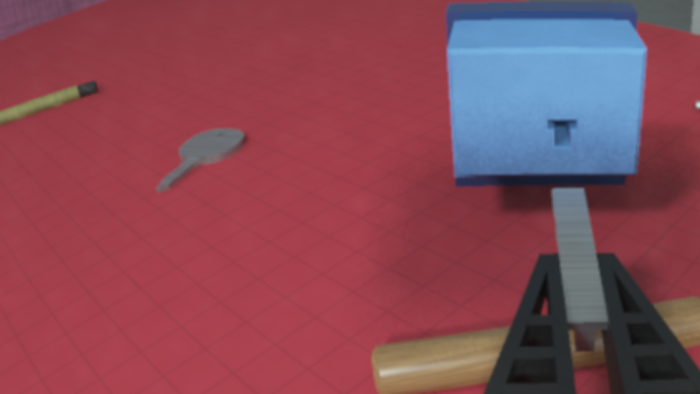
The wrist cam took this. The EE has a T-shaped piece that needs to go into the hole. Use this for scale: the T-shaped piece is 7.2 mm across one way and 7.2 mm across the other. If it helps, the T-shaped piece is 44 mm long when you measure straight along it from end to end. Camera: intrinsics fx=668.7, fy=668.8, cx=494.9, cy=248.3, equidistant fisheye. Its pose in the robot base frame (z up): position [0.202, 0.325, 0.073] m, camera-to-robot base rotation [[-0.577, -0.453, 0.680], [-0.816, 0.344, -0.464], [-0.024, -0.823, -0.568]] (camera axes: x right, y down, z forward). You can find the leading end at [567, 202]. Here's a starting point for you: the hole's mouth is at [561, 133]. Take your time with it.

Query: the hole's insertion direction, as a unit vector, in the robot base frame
[0.81, -0.59, 0.00]
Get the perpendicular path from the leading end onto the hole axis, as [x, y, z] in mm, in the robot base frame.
[-0.9, -1.2, -0.1]
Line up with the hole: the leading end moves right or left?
right
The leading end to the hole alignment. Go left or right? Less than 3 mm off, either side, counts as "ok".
ok
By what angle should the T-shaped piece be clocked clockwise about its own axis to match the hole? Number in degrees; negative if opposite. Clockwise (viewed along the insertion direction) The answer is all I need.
0
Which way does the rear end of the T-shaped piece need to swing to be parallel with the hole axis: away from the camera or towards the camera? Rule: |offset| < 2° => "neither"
neither
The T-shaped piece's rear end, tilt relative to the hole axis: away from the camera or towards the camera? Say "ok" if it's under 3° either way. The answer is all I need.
ok
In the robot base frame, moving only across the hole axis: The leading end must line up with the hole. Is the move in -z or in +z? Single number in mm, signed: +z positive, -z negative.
-0.1
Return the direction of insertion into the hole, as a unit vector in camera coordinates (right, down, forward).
[0.01, -0.57, 0.82]
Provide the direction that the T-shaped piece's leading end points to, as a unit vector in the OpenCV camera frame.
[0.01, -0.59, 0.81]
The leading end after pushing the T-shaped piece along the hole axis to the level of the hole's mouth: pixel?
[556, 133]
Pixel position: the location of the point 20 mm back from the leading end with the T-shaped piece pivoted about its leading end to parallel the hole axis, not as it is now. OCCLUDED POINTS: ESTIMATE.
[574, 252]
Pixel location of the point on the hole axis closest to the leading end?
[573, 202]
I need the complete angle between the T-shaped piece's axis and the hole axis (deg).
2
